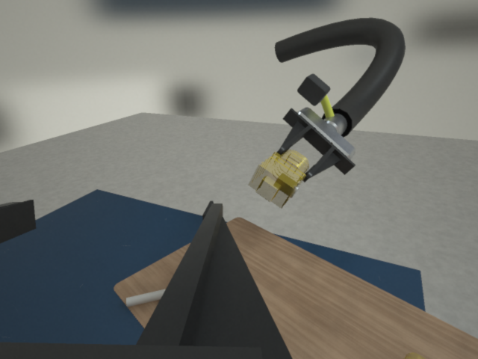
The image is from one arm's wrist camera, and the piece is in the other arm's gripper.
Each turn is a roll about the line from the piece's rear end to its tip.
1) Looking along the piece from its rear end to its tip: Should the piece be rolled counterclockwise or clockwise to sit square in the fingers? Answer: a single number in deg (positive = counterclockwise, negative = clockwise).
11
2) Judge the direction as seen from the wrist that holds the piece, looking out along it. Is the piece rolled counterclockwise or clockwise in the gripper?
clockwise
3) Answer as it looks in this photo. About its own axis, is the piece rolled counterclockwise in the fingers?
yes
